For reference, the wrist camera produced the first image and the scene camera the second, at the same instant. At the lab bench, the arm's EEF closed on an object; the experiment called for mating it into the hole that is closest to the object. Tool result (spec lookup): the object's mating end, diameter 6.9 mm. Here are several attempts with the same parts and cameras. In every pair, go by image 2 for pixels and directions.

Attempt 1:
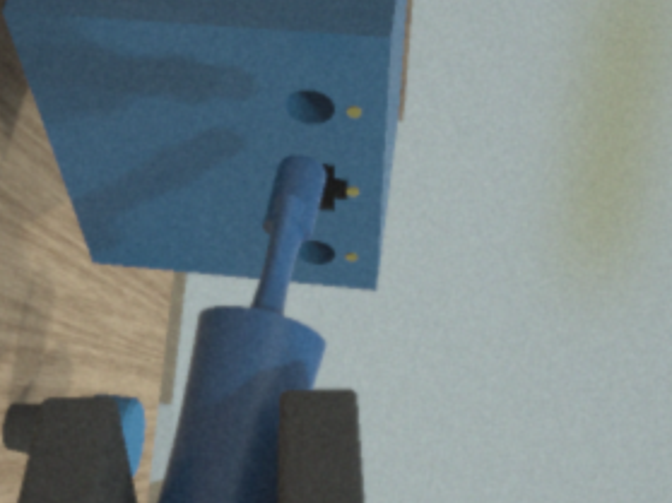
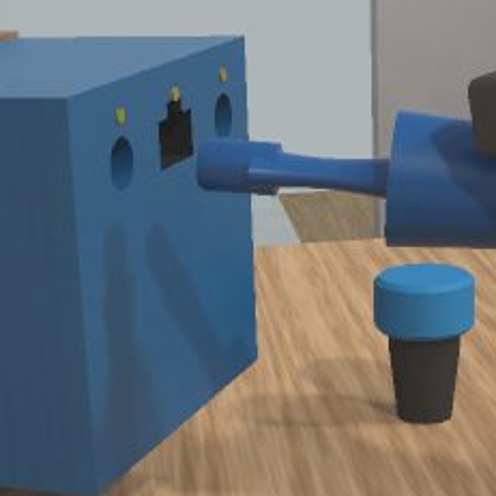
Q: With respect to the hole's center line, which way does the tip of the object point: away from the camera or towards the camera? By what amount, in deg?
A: towards, 11 degrees

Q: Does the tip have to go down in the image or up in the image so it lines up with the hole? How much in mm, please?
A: 0 mm

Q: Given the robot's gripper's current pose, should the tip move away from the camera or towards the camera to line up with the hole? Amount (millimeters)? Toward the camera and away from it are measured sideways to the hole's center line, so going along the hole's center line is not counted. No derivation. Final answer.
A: away, 2 mm
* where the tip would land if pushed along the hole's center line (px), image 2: (115, 161)
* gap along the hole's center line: 12 mm

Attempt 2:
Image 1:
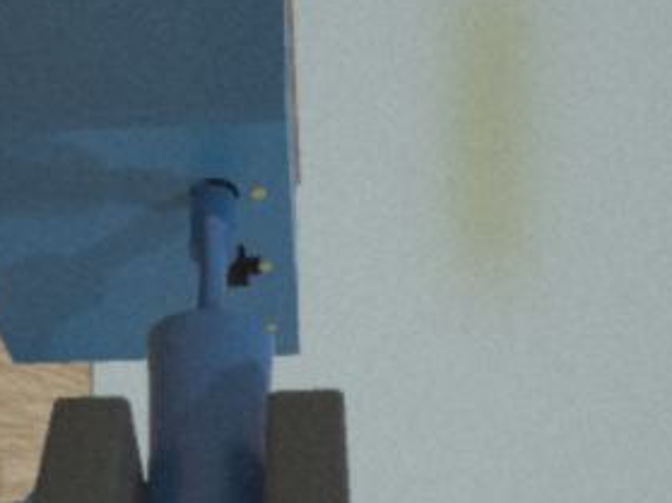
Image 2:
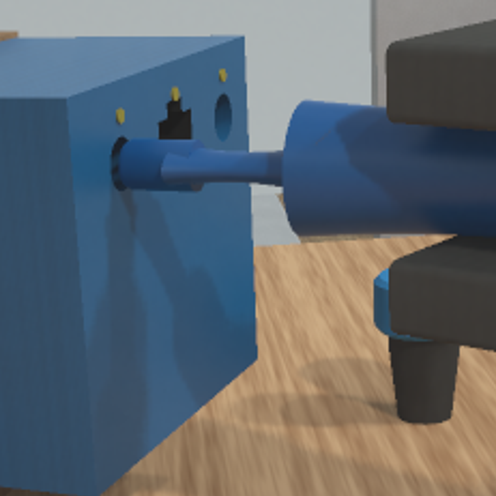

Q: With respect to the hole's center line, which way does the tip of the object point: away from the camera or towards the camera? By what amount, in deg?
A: 0 degrees

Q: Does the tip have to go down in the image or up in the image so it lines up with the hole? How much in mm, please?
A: 0 mm

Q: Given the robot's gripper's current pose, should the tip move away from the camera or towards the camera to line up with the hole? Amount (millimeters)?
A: 0 mm
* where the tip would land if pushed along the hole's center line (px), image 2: (122, 164)
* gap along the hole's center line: 1 mm
